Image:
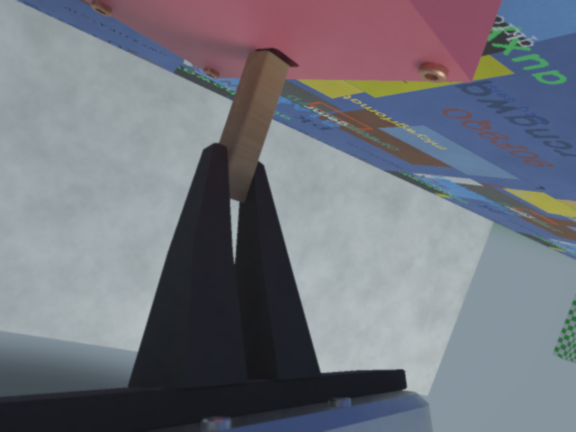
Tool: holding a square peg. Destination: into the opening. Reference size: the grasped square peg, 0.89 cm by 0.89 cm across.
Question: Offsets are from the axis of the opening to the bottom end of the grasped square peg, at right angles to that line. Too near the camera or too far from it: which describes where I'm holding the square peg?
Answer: Too far from it.
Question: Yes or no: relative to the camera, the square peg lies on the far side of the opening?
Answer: Yes
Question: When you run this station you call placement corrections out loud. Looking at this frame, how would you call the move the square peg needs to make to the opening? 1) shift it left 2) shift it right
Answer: 2
